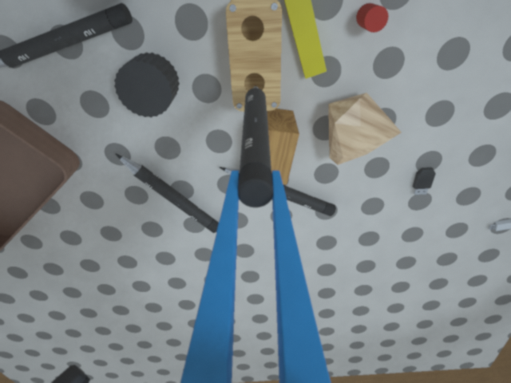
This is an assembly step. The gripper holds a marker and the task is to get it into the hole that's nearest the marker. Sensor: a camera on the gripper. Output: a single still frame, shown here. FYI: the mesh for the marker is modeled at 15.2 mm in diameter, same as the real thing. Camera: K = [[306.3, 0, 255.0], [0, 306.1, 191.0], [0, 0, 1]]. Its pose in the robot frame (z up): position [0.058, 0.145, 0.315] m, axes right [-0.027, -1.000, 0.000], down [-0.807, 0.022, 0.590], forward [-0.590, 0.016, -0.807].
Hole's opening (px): [254, 83]
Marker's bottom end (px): [255, 86]
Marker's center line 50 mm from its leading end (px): [255, 109]
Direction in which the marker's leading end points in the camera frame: [0.00, -0.59, 0.81]
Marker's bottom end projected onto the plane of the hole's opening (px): [255, 84]
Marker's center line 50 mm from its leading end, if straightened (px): [255, 109]

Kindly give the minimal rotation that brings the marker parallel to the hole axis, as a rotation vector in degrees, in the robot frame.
[0, 0, 0]

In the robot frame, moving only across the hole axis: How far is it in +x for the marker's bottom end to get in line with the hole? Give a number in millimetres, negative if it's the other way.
0.4

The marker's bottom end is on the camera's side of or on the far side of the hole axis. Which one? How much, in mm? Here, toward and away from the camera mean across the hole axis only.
Far side, 0.4 mm

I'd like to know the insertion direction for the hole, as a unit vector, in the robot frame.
[0.00, 0.00, -1.00]

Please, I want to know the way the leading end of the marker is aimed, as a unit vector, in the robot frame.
[0.00, 0.00, -1.00]
